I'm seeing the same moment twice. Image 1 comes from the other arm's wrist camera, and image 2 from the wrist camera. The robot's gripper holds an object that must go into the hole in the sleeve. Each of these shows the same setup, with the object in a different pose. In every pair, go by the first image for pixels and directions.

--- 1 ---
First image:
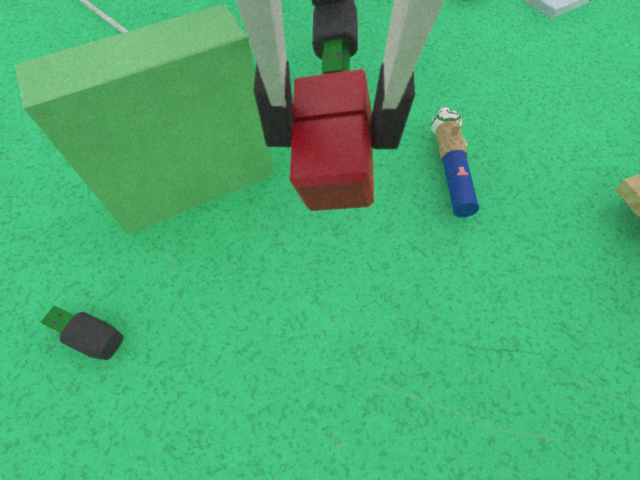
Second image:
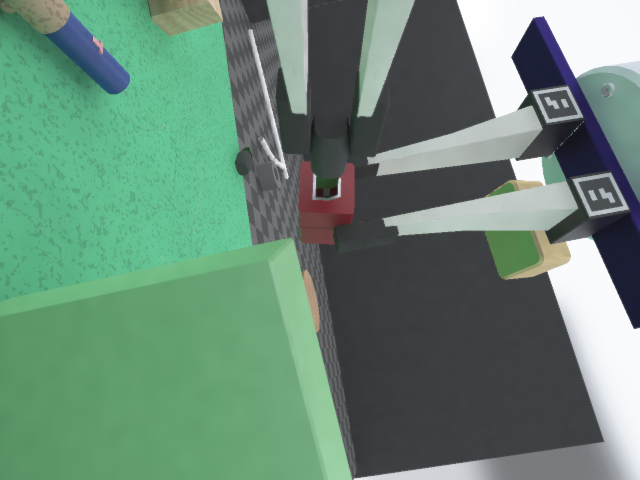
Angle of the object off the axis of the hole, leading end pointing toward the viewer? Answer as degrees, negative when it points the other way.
0
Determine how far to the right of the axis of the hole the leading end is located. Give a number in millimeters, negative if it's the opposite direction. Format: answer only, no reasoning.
0.0
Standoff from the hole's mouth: 6.0 mm

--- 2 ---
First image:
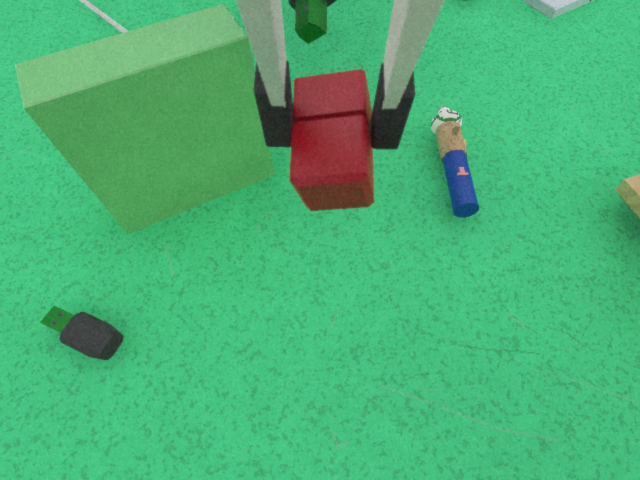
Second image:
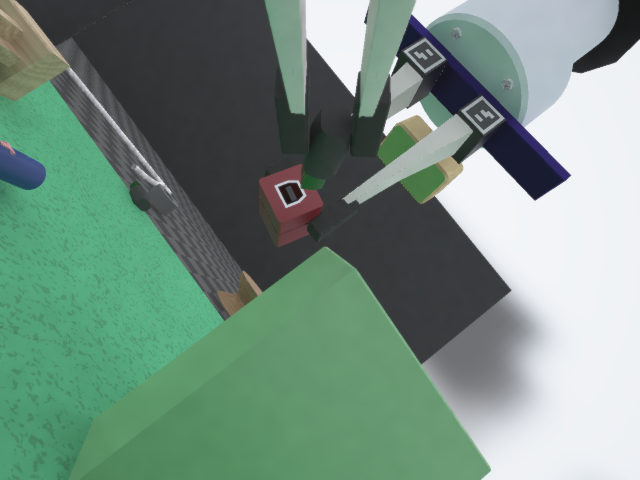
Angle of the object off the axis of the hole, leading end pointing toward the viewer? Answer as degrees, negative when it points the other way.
-7
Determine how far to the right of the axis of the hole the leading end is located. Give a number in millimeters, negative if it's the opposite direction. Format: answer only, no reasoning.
-8.1
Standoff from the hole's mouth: 23.7 mm

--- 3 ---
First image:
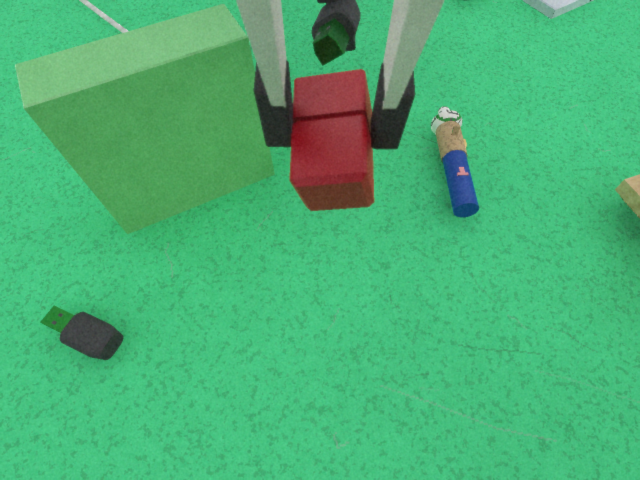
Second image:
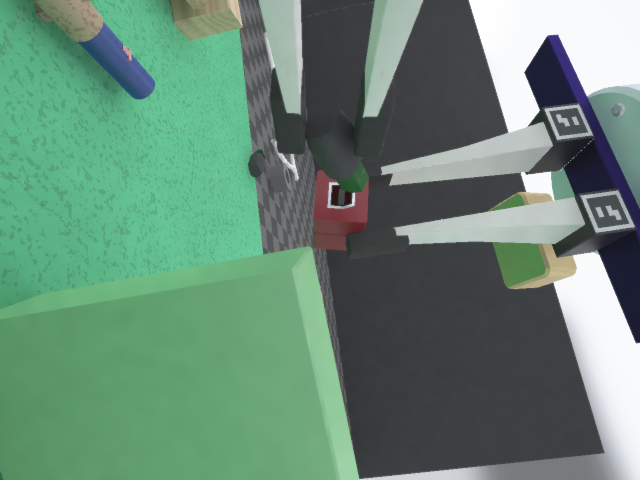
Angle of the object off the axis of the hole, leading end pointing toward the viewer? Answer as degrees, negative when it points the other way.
22
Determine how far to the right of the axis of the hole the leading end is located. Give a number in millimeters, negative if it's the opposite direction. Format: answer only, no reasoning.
-2.6
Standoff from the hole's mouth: 13.7 mm
